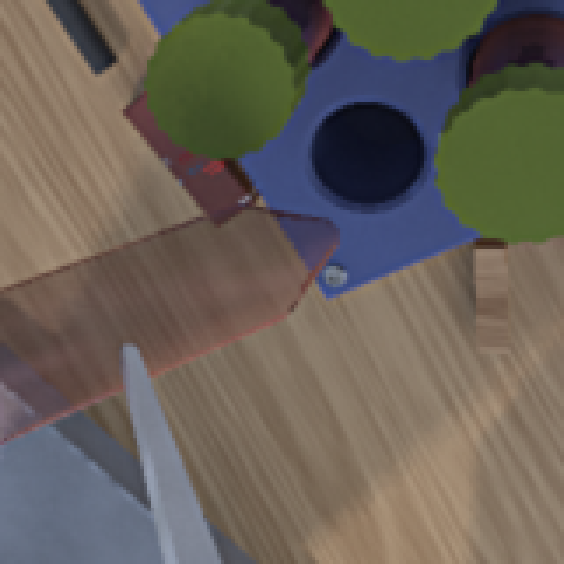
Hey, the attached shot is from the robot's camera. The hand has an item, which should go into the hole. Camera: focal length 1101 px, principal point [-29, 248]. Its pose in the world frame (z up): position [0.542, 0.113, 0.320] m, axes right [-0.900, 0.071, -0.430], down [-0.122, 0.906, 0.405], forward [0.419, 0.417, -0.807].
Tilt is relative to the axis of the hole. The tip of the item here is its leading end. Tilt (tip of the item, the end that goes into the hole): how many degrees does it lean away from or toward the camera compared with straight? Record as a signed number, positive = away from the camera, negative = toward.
-9°
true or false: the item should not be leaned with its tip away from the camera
false
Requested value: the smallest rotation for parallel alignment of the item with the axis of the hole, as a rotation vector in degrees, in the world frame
[-1, -31, 0]
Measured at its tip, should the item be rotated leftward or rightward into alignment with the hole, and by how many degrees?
Leftward, 30°
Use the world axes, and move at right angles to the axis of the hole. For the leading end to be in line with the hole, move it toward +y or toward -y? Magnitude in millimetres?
+y, 3.2 mm
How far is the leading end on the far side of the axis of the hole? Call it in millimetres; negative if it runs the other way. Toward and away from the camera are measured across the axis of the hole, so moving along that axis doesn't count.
-3.1
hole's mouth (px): [365, 156]
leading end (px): [328, 233]
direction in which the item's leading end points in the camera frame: [0.83, -0.28, 0.48]
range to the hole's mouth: 26.1 cm
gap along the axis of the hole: 51.1 mm
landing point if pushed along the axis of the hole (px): [367, 142]
